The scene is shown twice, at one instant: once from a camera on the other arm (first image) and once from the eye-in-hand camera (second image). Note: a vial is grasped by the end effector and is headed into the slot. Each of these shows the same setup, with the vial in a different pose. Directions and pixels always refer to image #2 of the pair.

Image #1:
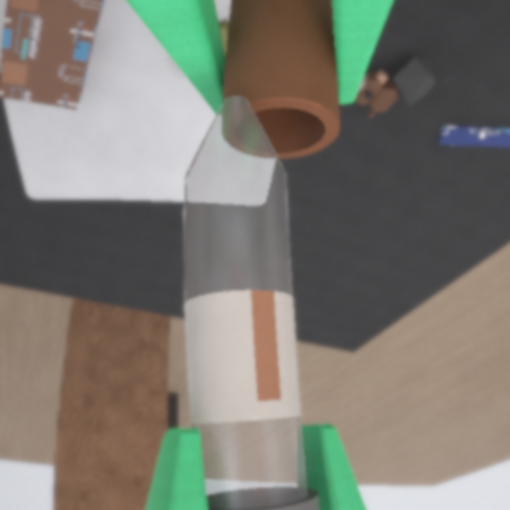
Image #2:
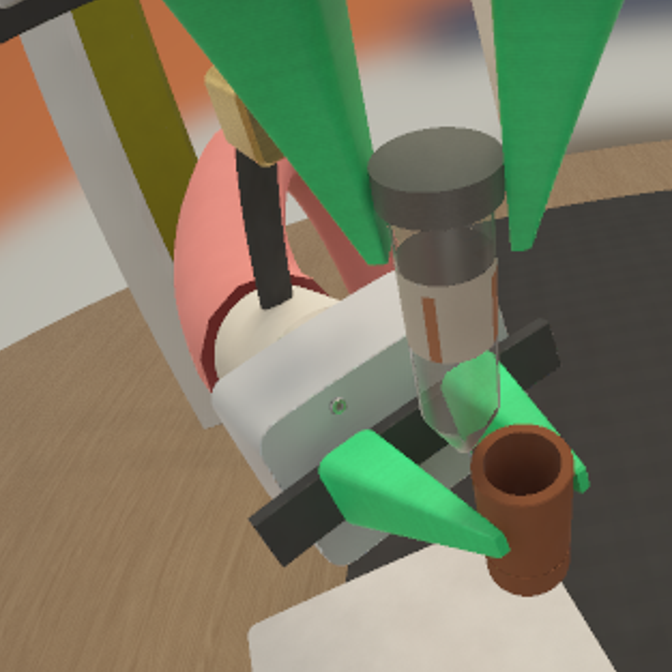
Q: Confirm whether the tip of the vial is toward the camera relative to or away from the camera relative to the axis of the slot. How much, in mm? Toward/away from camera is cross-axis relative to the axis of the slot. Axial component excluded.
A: 6.8 mm away
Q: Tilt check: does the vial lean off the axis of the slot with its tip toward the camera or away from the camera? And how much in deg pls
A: 1.4° away
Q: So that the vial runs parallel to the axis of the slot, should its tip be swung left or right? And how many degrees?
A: 1.9° right
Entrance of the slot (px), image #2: (522, 462)
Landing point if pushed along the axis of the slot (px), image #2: (465, 446)
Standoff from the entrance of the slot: 0.2 mm

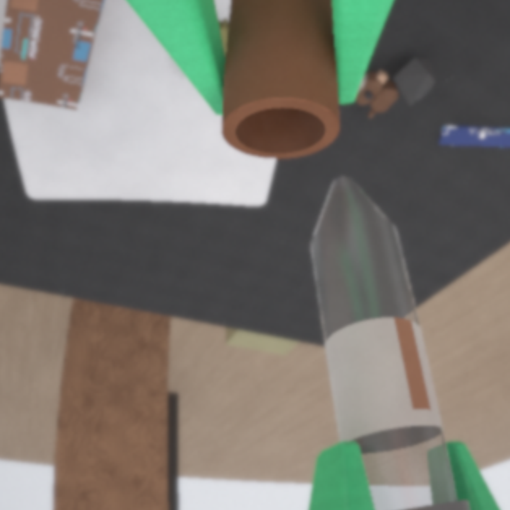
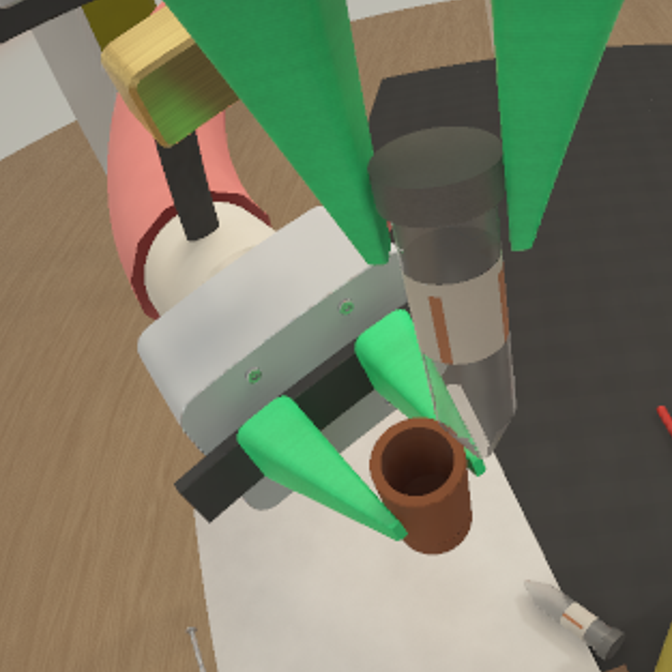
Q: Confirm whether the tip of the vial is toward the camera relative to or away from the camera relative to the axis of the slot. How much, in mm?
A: 3.5 mm toward
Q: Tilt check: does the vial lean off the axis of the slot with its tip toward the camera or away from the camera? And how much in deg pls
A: 16.1° toward
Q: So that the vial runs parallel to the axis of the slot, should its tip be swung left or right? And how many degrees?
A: 2.6° left
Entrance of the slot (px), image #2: (417, 461)
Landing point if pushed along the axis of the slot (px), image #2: (483, 462)
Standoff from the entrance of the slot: 7.5 mm

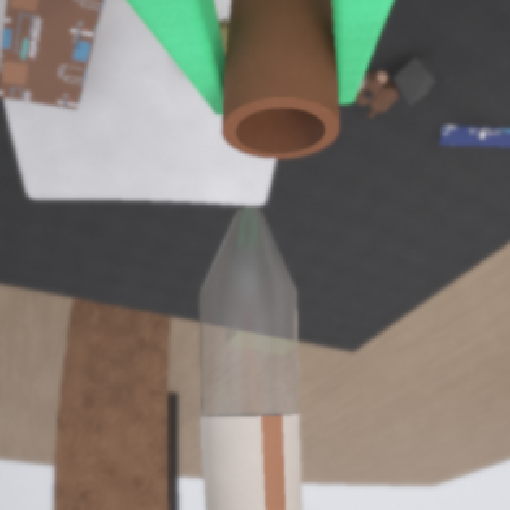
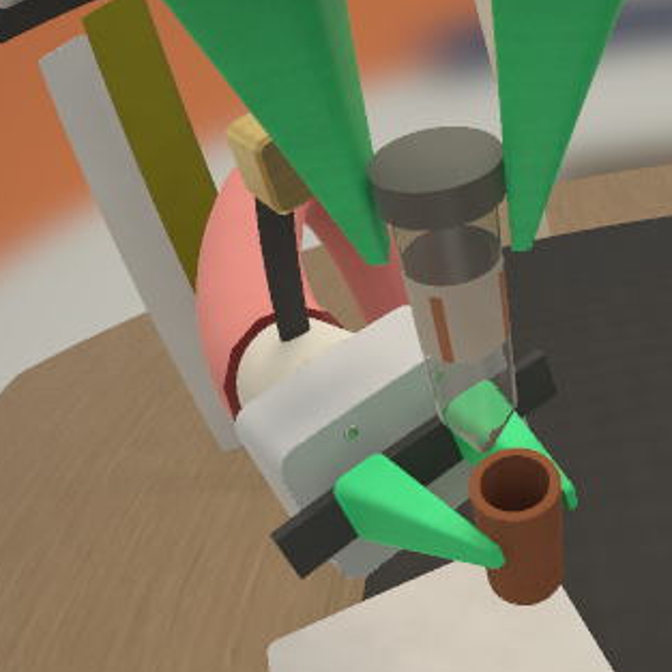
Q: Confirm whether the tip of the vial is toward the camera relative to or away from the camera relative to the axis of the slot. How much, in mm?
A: 1.2 mm toward
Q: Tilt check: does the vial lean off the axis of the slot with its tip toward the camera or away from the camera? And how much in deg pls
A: 3.0° away
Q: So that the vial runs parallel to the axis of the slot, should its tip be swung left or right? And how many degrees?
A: 0.5° left
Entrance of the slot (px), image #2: (514, 482)
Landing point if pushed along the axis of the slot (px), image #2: (491, 490)
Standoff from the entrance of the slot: 18.2 mm

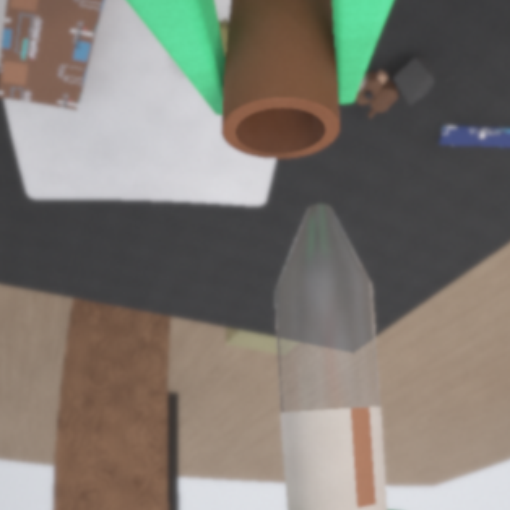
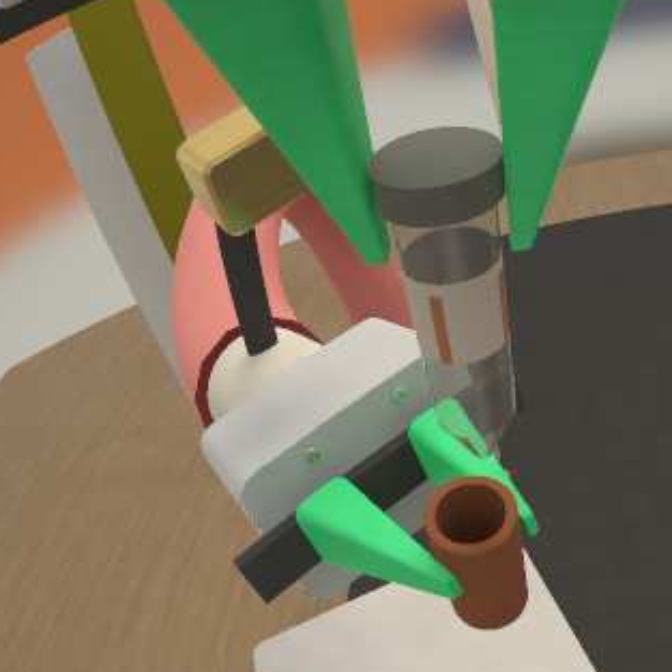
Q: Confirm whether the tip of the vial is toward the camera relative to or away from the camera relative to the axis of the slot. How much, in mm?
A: 4.2 mm away
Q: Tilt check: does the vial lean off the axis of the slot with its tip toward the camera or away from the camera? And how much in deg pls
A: 0.0°
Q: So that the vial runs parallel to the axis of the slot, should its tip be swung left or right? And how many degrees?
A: 0.0°
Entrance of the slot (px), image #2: (470, 513)
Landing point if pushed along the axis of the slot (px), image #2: (490, 494)
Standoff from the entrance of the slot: 18.1 mm

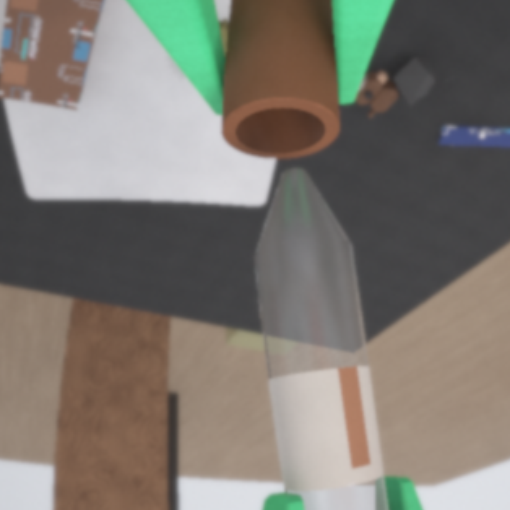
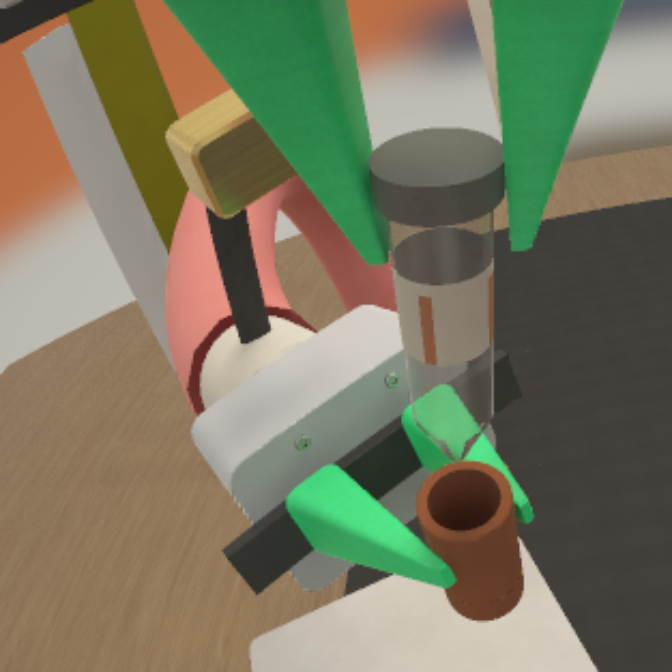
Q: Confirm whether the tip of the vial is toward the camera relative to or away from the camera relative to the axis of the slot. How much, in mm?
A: 4.7 mm away
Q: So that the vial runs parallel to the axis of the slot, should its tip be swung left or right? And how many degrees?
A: 4.9° right
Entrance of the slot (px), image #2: (463, 499)
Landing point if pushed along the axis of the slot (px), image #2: (463, 483)
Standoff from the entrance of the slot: 11.8 mm
